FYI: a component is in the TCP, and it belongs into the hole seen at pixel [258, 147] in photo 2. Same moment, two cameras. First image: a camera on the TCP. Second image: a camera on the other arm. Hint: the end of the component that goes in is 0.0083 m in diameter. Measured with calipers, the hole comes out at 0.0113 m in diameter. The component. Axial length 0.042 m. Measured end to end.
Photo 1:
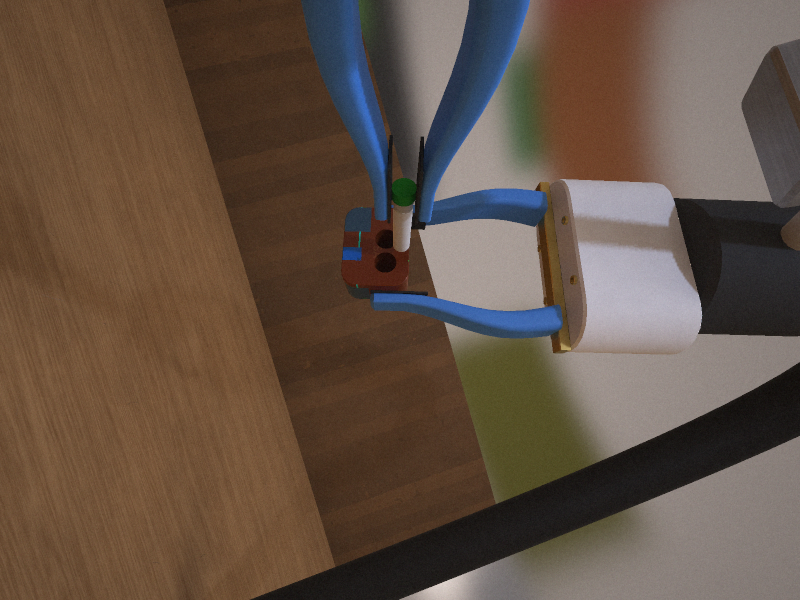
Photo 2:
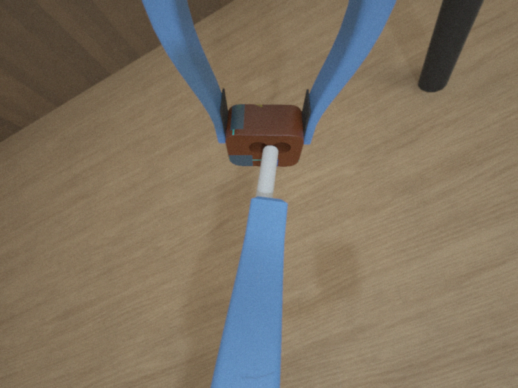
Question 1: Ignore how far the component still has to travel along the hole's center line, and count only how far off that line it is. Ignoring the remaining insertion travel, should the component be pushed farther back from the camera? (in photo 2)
Yes.
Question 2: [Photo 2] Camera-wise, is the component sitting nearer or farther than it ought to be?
nearer
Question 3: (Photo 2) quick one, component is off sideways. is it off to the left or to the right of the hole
to the right
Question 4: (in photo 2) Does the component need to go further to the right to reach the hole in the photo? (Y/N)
N
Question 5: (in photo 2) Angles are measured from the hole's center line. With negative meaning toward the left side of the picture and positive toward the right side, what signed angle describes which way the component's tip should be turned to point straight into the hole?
-7°
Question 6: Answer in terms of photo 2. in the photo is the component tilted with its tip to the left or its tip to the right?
right
